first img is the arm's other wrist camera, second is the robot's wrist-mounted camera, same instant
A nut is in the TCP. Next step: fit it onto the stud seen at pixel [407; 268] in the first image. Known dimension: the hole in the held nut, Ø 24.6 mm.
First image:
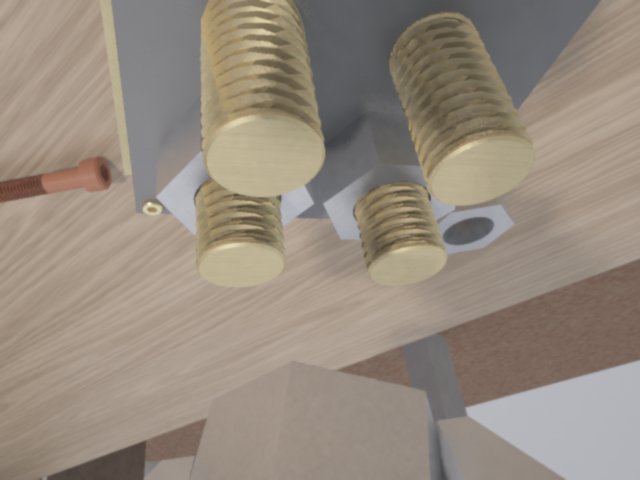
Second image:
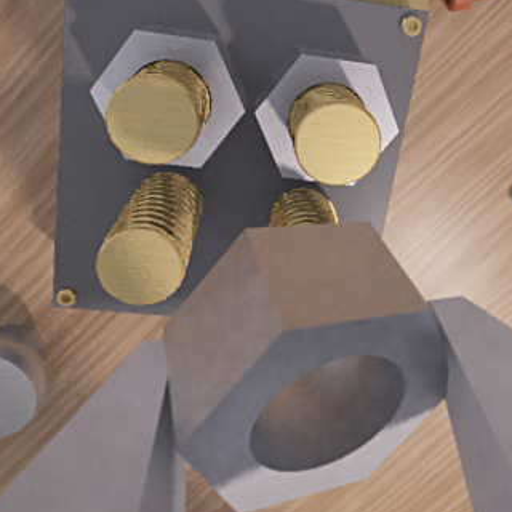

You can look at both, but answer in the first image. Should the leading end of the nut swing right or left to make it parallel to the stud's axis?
Left
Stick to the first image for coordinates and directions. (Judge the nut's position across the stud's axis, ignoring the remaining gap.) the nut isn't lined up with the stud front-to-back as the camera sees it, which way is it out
forward, toward the camera
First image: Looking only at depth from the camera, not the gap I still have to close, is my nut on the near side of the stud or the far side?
It's on the near side.
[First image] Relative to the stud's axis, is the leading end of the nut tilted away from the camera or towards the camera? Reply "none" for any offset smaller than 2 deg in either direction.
Away
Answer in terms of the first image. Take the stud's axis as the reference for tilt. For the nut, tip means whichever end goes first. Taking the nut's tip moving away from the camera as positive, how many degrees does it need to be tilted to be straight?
-16°
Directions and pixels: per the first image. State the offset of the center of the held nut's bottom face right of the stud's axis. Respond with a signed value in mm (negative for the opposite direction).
-24.4
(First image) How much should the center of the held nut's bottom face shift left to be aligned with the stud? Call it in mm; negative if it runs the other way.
-24.4
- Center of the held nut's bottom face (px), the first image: x=329, y=422
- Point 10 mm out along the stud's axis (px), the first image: x=416, y=300
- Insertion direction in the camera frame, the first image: [-0.13, -0.84, 0.52]
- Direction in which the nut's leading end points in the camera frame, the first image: [0.11, -0.70, 0.70]
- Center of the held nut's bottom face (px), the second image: x=289, y=310
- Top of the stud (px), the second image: x=152, y=121
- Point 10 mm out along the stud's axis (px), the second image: x=143, y=133
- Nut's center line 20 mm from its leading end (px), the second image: x=330, y=413
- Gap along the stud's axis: 43.6 mm
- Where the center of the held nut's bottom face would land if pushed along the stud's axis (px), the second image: x=281, y=206
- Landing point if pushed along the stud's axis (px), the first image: x=303, y=229
